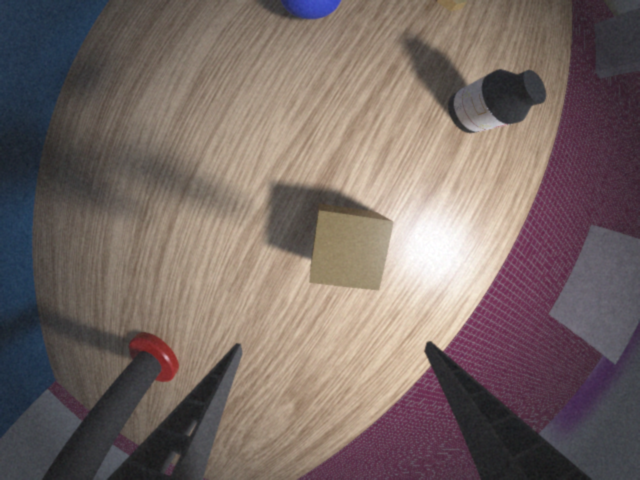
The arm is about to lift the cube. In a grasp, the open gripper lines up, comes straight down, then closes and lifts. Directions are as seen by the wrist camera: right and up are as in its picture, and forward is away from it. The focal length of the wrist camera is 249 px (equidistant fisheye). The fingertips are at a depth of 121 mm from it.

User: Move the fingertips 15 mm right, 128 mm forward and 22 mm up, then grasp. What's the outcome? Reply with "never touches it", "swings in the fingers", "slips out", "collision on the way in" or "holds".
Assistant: slips out

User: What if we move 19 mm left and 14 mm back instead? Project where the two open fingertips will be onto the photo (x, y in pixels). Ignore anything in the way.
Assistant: [199, 355] and [401, 361]

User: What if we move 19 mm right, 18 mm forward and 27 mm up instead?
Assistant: [279, 293] and [444, 290]

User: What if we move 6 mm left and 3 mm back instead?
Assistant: [229, 349] and [416, 349]

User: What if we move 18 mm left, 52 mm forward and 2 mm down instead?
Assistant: [240, 320] and [375, 322]

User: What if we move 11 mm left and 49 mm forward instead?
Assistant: [246, 320] and [384, 321]

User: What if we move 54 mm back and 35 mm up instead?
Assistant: [184, 316] and [493, 312]

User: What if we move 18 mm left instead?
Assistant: [212, 345] and [395, 349]

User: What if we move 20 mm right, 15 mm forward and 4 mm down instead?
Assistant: [282, 346] and [443, 339]
